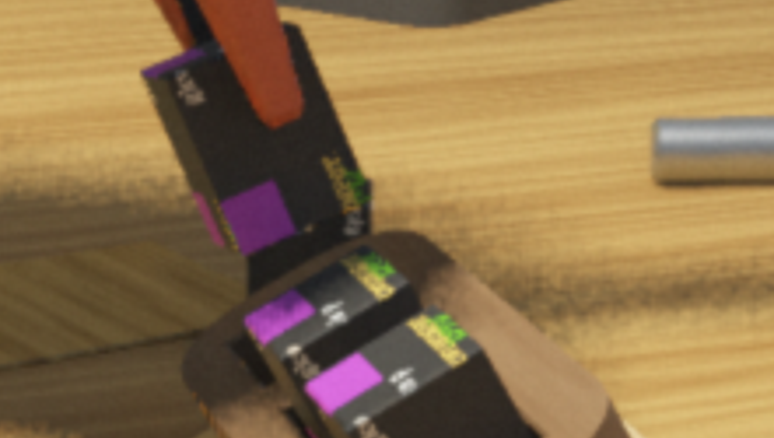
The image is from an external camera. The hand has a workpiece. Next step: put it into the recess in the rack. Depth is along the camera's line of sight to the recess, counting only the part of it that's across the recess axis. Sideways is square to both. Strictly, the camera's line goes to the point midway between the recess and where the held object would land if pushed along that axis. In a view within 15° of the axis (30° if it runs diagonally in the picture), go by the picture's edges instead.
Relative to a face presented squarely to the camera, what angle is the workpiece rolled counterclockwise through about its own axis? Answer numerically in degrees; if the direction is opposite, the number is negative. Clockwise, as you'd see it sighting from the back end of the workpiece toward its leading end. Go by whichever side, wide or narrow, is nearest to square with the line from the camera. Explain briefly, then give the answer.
Across its leading end, its midline runs from (232, 250) to (354, 196)
Square to the camera, that would run from (231, 248) to (356, 197)
So it's rolled about 10° counterclockwise
Final answer: 10

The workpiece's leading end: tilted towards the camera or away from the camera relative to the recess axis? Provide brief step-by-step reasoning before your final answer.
If it were straight, the workpiece would be seen about 70° from end-on
It's seen about 80° from end-on
Its back end leans 80 - 70 = 10° away from the camera, so its leading end points towards the camera
Final answer: Towards

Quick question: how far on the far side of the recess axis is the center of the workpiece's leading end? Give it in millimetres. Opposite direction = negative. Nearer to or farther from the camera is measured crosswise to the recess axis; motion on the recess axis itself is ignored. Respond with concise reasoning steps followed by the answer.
Leading end at (294, 223), recess at (312, 324)
Gap along the axis ≈ 13.5 mm
Pushed straight in, it lands at (348, 317)
Its miss has a component of 11.6 px towards the camera
Scale that way ≈ 3.15 px/mm
Offset = 11.6 / 3.15 = 3.7 mm
Final answer: -3.7

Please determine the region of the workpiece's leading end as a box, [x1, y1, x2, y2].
[219, 190, 370, 257]

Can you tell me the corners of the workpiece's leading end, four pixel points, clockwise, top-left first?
(219, 243), (338, 190), (370, 202), (247, 257)

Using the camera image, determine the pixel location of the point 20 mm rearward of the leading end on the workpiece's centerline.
(224, 64)

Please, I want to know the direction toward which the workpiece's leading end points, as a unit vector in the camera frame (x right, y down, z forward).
[0.33, 0.90, 0.28]
